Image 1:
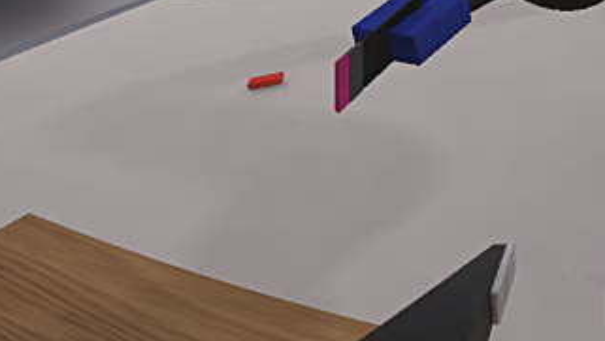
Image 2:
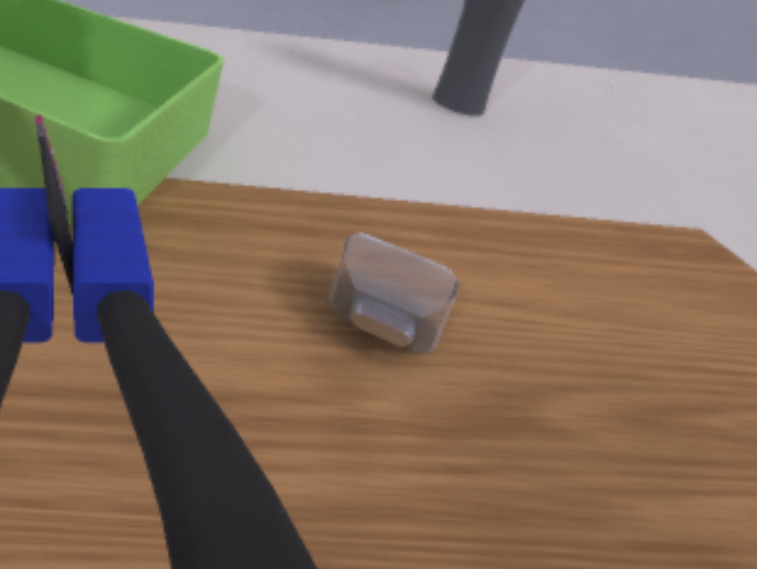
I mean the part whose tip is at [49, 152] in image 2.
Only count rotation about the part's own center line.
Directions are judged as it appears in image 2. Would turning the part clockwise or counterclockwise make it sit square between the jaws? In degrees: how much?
clockwise, 16°
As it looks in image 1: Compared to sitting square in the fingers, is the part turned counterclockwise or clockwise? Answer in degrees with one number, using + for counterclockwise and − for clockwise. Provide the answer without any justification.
-16
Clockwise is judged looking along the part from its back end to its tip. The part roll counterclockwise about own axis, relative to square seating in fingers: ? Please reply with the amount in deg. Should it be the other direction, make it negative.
+16
